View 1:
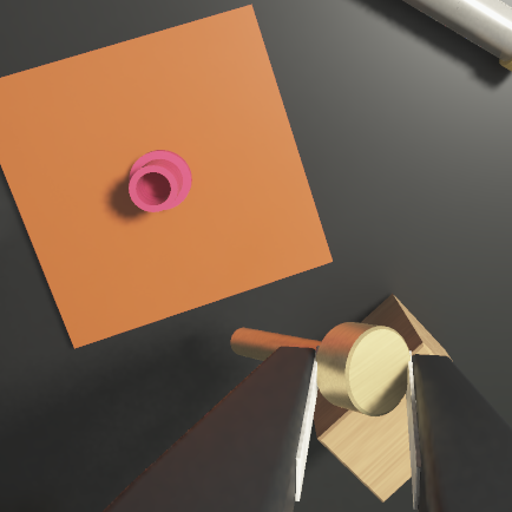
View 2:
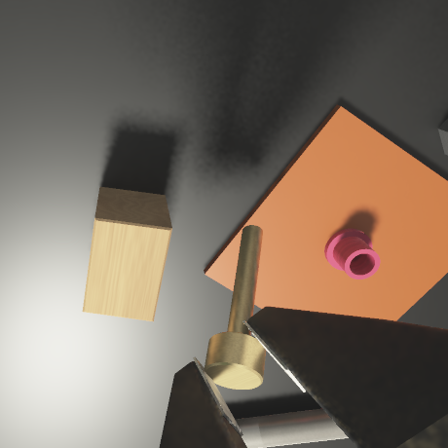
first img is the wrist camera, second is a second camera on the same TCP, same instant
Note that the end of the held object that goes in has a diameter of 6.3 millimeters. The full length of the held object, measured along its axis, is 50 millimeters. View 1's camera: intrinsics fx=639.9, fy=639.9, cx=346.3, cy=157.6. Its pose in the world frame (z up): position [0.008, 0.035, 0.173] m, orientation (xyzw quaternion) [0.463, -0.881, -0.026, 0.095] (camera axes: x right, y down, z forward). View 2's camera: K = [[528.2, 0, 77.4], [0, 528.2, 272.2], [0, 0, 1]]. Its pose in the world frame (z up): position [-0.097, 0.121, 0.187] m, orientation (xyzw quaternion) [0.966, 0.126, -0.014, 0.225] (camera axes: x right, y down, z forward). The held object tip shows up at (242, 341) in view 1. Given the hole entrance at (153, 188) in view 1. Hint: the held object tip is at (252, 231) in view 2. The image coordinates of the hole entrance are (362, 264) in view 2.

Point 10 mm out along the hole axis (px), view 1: (146, 197)
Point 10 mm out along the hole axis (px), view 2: (375, 277)
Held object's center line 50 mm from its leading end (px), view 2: (232, 376)
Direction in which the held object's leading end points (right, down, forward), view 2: [0.28, -0.80, 0.53]
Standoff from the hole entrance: 7 mm
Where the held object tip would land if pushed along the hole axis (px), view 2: (248, 224)
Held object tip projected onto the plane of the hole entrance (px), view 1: (243, 329)

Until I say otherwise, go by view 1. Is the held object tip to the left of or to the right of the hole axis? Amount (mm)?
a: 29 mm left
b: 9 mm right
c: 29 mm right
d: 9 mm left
c

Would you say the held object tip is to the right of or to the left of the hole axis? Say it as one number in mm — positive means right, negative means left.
+29

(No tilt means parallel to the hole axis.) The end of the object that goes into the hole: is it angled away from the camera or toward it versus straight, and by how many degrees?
Away from the camera, 23°

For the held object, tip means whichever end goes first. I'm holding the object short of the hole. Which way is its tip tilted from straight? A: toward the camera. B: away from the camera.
B

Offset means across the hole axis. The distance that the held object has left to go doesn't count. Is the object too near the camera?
No

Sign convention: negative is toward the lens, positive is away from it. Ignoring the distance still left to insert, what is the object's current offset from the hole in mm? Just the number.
28

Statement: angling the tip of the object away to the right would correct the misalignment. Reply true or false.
true

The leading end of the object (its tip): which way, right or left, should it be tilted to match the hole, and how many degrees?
Right, 24°

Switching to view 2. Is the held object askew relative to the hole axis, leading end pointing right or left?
Right

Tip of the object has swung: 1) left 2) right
2
